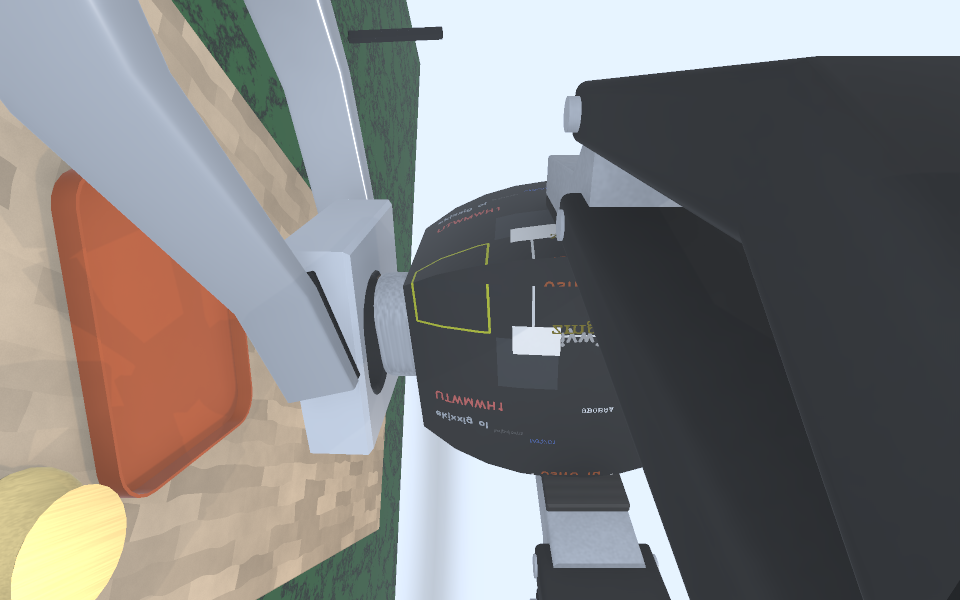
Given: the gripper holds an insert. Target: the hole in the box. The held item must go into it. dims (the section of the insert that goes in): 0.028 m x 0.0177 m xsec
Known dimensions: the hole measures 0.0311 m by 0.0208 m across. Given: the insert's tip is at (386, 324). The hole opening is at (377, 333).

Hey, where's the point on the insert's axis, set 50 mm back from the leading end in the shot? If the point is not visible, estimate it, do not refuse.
(584, 322)
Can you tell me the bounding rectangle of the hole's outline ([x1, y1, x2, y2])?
[364, 274, 388, 390]
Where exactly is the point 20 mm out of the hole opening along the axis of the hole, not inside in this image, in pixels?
(455, 334)
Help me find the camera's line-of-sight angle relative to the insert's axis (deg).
75°
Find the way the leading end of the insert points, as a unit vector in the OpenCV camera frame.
[-1.00, 0.02, 0.07]
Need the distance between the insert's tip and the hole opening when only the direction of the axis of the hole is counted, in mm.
2.4 mm
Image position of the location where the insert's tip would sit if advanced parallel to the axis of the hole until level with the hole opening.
(377, 324)
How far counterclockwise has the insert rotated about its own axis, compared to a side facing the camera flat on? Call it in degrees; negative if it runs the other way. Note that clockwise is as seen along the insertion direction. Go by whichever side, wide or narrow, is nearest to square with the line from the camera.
33
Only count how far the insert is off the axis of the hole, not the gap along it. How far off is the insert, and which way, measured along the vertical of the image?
2.1 mm toward the top
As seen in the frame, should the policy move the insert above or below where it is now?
Below
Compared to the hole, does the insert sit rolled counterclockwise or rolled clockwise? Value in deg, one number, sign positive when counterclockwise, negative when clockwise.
5
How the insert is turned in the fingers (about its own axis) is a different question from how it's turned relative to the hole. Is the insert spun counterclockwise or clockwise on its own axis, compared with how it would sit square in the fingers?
Counterclockwise
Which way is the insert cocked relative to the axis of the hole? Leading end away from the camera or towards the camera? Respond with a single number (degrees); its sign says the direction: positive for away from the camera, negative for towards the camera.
2
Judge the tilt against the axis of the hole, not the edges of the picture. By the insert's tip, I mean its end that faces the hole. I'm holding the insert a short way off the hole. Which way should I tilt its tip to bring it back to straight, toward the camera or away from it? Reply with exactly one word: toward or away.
toward
